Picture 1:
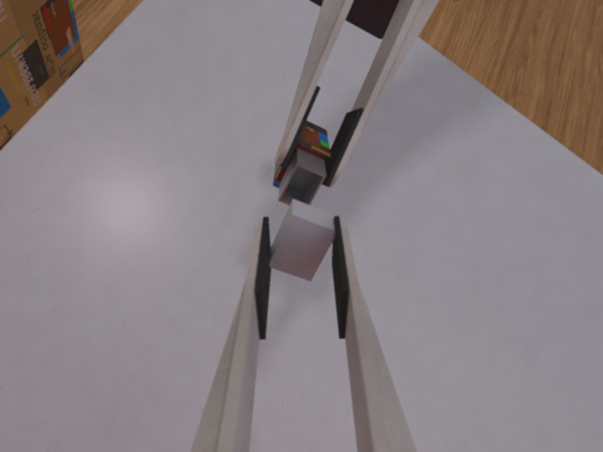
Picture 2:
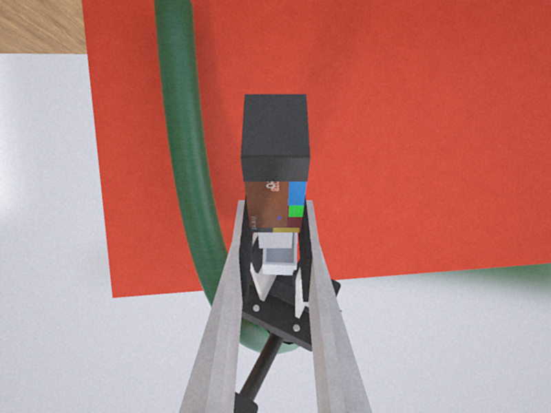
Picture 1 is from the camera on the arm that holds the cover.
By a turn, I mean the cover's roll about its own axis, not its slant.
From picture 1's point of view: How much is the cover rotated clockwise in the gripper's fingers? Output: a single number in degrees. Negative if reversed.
24

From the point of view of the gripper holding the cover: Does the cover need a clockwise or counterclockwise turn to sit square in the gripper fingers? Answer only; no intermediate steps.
counterclockwise
